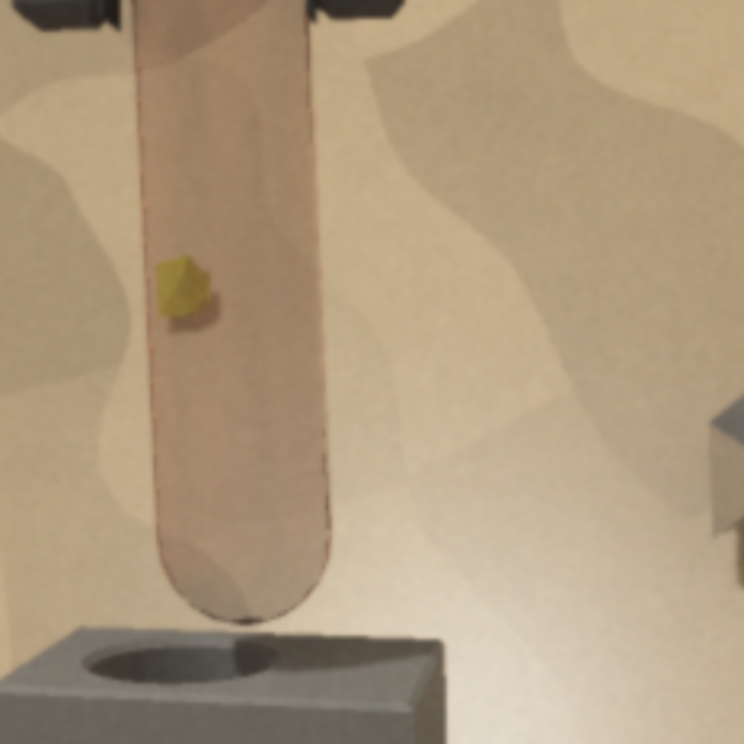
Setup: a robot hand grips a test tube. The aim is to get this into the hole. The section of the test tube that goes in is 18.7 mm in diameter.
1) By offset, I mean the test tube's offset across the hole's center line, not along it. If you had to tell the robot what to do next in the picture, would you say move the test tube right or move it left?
I'd say move it left.

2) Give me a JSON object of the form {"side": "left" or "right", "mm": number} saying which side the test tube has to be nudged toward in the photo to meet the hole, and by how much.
{"side": "left", "mm": 7}

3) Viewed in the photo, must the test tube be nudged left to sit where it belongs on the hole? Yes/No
Yes
